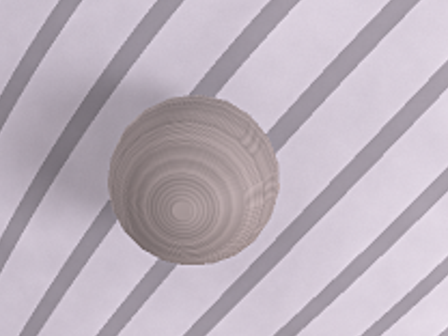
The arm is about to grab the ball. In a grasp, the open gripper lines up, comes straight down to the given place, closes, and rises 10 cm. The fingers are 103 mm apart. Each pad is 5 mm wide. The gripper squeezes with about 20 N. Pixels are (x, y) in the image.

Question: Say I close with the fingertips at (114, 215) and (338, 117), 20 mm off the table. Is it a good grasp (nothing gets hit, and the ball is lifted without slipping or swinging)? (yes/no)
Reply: yes
